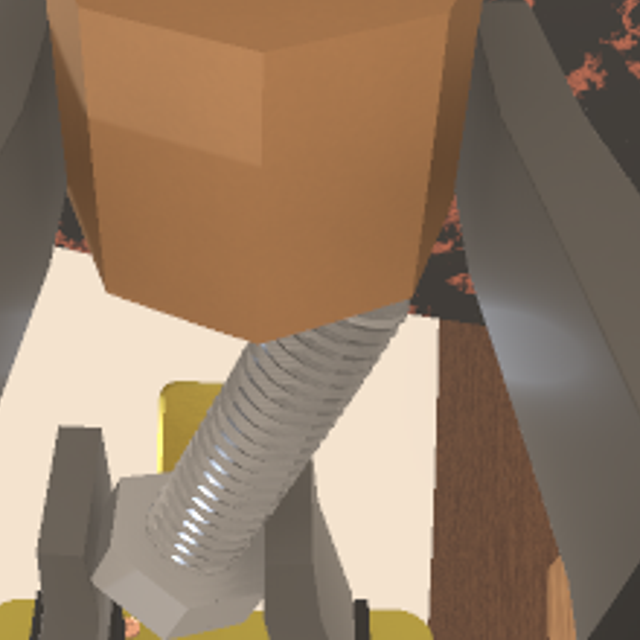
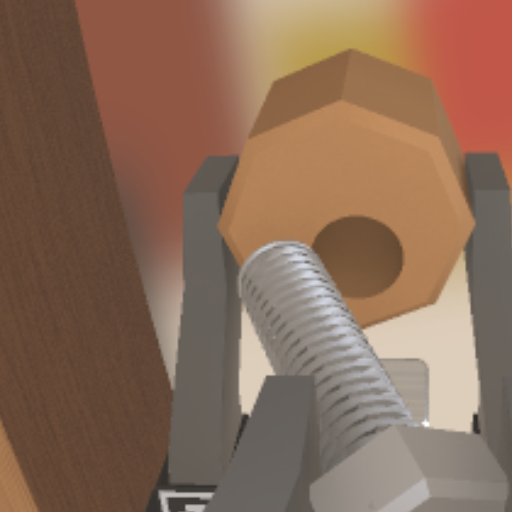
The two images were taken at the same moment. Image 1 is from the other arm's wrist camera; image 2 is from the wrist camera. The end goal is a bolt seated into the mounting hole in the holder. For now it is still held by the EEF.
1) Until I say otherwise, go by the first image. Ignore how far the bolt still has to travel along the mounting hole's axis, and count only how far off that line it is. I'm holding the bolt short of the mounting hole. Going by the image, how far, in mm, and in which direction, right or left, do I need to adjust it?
14.0 mm, left
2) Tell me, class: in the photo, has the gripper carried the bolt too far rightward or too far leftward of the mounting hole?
It has carried it too far rightward.
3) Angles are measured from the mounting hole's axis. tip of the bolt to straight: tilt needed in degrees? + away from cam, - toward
-10°
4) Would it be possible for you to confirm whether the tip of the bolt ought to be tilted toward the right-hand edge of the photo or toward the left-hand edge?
It ought to be tilted toward the left-hand edge.
